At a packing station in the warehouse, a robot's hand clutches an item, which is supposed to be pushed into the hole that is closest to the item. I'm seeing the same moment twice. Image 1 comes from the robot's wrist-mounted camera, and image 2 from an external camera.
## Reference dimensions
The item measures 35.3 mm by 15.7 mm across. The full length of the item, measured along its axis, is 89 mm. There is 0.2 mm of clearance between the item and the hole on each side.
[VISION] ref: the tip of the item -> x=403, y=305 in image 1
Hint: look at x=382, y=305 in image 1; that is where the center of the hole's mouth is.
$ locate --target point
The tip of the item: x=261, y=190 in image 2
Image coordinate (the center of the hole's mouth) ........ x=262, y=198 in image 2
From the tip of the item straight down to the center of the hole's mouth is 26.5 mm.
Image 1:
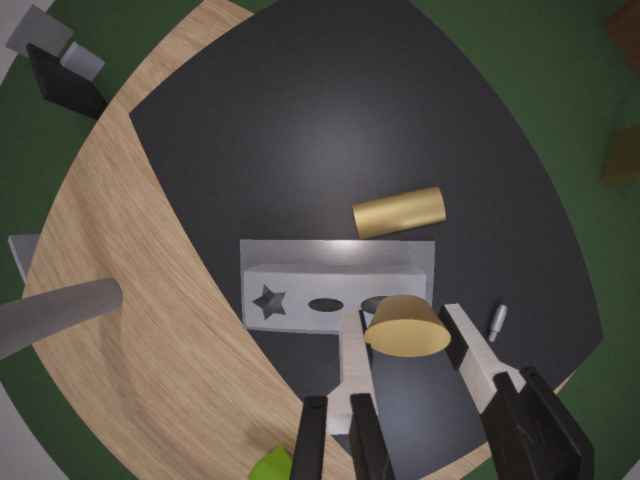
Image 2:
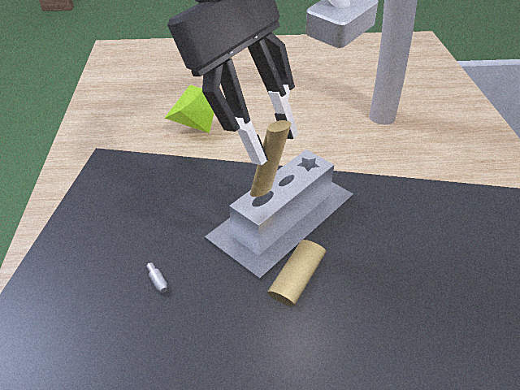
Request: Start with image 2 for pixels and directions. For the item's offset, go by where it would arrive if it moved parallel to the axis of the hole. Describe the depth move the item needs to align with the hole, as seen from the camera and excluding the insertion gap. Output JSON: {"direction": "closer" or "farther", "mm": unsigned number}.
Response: {"direction": "farther", "mm": 13.4}
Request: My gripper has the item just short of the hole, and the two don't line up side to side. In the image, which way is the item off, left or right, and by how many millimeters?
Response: Left, 2.3 mm
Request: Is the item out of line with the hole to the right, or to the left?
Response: left
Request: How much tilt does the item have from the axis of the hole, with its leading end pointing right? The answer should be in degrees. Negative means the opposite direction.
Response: -12
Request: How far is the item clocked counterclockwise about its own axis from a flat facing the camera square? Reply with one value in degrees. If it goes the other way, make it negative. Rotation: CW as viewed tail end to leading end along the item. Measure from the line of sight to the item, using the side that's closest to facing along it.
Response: -32
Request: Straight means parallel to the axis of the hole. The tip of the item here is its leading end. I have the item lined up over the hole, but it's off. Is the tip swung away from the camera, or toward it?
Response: Toward the camera.
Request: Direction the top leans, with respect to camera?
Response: Away from the camera.
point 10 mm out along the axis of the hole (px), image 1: x=384, y=309
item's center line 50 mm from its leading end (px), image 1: x=405, y=319
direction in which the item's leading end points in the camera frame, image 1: [0.29, 0.08, 0.95]
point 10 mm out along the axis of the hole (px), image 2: x=263, y=192
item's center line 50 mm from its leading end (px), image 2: x=270, y=155
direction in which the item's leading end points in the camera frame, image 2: [-0.21, 0.75, 0.62]
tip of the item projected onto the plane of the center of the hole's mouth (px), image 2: x=260, y=206
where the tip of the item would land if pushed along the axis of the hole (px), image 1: x=397, y=296
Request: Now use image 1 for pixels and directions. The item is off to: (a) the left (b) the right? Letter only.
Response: b
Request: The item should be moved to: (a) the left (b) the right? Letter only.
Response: a
